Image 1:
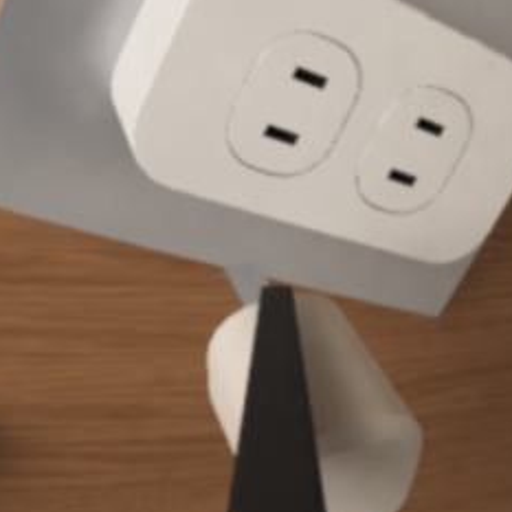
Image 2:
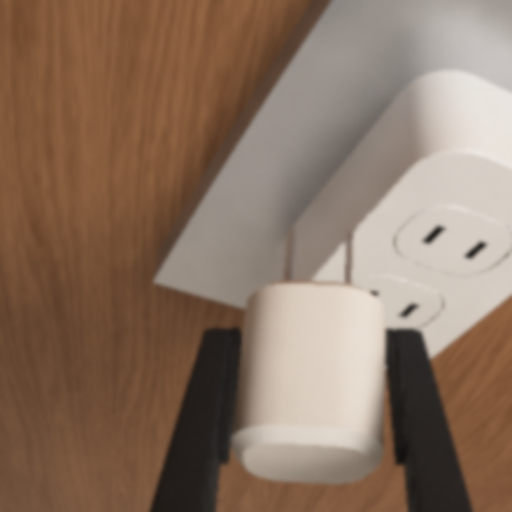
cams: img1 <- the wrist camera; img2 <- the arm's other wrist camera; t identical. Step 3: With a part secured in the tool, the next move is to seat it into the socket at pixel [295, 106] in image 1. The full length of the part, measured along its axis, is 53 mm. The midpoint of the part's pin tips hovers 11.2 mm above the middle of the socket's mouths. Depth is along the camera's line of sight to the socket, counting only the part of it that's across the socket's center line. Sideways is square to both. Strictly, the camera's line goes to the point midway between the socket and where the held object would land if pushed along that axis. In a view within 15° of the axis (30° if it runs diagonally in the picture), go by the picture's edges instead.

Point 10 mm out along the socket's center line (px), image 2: (458, 275)
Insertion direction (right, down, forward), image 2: [-0.01, -0.82, 0.58]
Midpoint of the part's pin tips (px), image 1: (239, 291)
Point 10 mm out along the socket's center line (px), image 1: (314, 127)
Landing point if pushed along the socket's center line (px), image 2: (321, 199)

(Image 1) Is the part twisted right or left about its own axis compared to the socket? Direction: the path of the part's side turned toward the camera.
Left

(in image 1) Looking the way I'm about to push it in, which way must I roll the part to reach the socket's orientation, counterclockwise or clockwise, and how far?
Clockwise, 27°.

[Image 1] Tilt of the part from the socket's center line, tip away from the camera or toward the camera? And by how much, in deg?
3° toward
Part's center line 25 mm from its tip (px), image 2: (314, 336)
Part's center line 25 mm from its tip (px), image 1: (285, 376)
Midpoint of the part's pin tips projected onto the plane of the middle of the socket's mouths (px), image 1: (224, 261)
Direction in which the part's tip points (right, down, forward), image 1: [-0.35, -0.46, 0.82]
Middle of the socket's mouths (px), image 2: (454, 242)
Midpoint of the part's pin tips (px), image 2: (320, 237)

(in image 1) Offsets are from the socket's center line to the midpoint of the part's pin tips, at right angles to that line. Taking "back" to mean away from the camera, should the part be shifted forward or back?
forward

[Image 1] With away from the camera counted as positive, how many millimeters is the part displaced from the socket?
21 mm

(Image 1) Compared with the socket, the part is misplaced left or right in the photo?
Left

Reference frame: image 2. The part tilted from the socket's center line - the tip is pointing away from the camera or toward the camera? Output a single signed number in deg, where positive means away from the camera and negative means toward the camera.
-1

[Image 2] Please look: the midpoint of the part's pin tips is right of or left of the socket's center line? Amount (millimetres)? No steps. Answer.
31 mm left

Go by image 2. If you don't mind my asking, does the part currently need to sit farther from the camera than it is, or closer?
farther
